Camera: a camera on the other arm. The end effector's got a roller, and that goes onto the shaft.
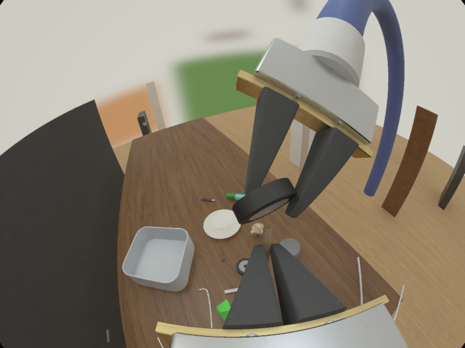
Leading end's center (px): (269, 210)
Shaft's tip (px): (267, 227)
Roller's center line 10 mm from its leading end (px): (262, 197)
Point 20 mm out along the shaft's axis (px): (269, 200)
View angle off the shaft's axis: 77 degrees
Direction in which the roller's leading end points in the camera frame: [0.41, 0.83, -0.39]
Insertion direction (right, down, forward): [-0.04, 1.00, -0.07]
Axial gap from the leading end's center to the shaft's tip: 14 mm
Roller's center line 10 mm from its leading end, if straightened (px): (269, 195)
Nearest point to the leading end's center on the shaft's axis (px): (268, 208)
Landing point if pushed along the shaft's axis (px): (267, 230)

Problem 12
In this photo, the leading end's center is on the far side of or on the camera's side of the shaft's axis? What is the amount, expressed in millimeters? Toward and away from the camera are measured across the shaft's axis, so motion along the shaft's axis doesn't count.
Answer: Can't tell exactly from this view: probably between 17 mm to the camera's side and 2 mm to the camera's side. A closer look or another angle would help.

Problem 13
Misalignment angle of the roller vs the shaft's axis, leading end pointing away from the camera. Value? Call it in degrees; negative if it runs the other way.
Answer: -16

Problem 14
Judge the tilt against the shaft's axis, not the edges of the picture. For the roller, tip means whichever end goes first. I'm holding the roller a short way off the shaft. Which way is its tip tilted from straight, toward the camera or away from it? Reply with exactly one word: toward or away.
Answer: toward

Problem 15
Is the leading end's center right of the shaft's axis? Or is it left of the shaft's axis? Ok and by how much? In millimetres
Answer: 0 mm

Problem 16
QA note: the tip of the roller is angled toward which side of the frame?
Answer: Right

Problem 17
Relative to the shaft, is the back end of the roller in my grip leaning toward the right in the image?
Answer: No
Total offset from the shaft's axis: 9 mm
